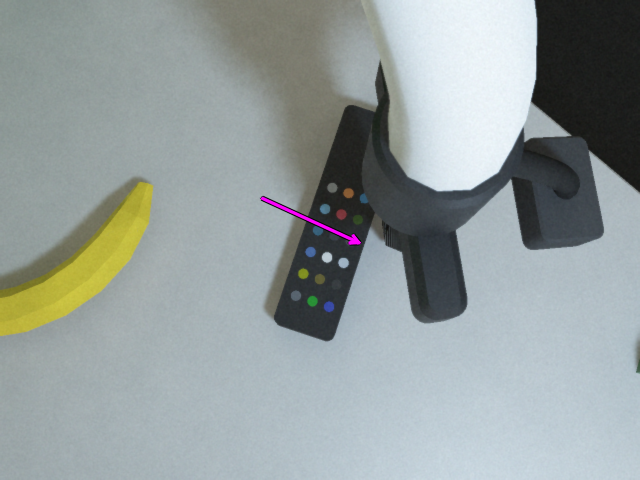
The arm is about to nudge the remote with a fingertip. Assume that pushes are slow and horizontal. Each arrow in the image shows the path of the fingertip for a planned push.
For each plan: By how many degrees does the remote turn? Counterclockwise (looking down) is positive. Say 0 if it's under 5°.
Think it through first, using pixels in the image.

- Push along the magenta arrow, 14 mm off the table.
Center of mass: (339, 222)
Path: (262, 198) to (358, 242)
Looking along the push, its line passes 8 mm right of the center of mass.
Pushing on the right turns it counterclockwise.
Answer: 29
